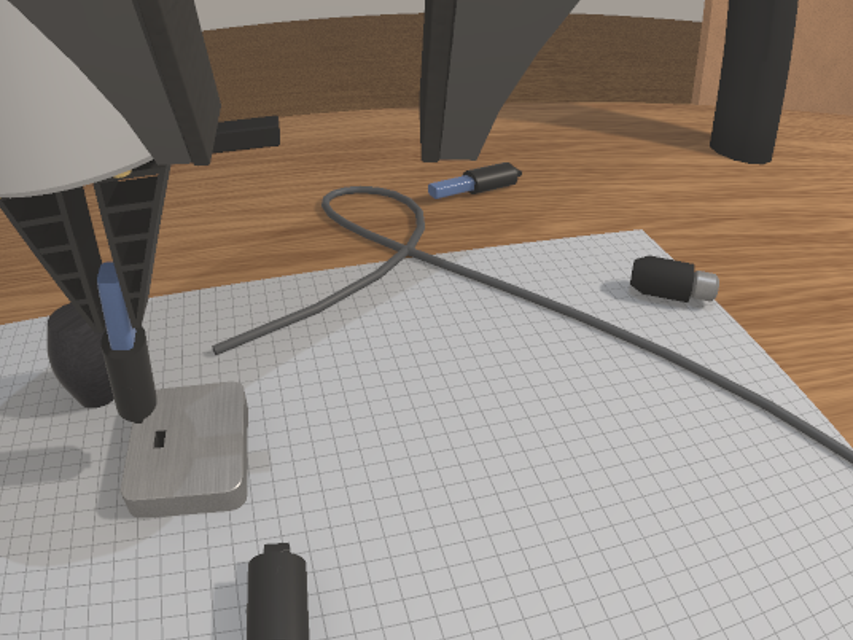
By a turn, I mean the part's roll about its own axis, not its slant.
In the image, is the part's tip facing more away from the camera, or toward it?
away
